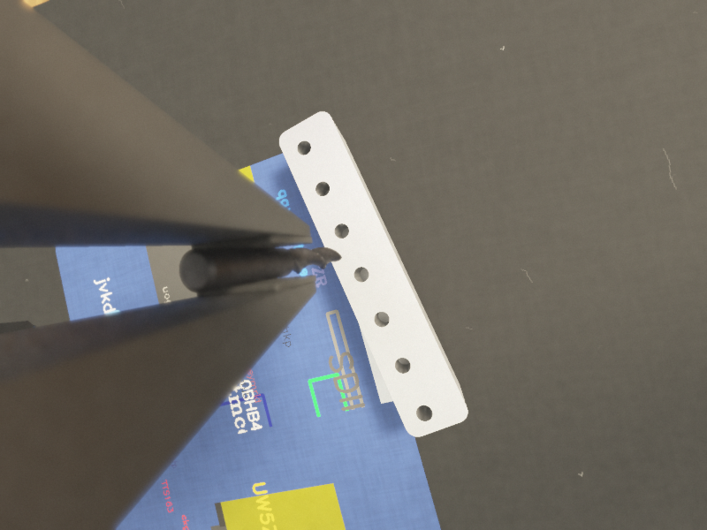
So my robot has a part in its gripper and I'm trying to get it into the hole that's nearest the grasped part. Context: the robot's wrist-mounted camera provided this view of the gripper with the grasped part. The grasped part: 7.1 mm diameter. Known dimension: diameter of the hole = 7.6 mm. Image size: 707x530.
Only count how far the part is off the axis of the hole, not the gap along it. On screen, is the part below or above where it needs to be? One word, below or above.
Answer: above
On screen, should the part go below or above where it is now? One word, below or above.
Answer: below
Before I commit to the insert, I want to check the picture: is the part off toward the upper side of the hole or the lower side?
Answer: It's off toward the upper side in the picture.
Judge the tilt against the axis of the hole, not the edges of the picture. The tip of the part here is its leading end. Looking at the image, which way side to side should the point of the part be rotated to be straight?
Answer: Left
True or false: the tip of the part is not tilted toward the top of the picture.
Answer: False
